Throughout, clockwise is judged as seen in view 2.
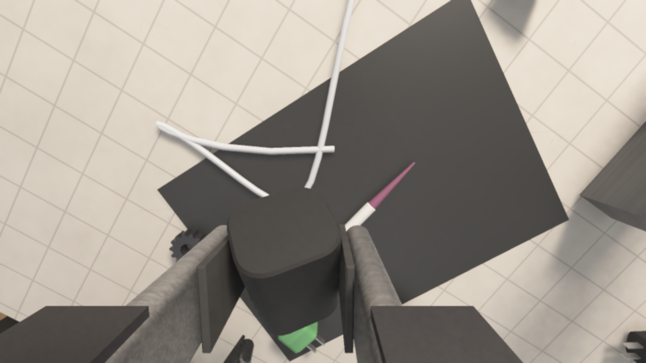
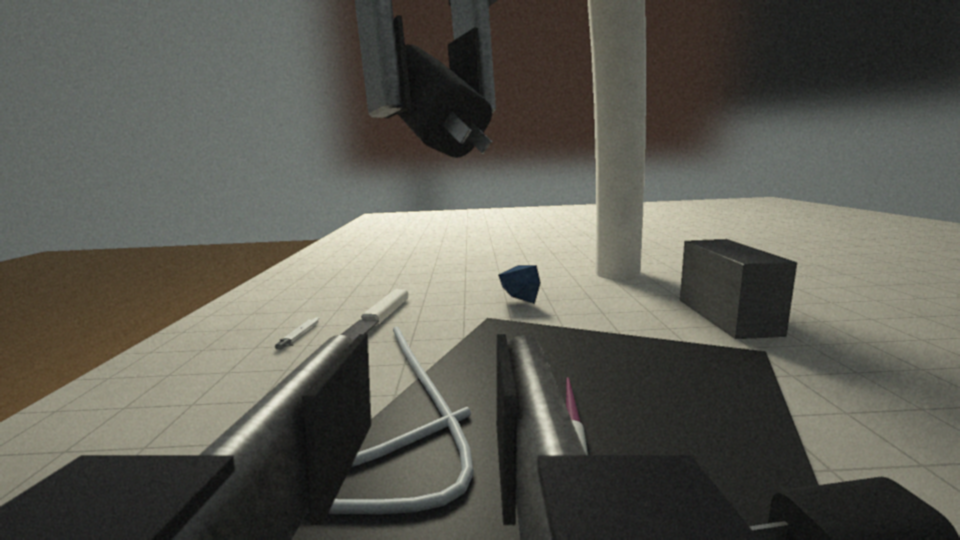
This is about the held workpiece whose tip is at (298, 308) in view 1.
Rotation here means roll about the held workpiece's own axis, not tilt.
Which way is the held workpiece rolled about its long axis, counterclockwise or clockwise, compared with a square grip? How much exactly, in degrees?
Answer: 23° clockwise
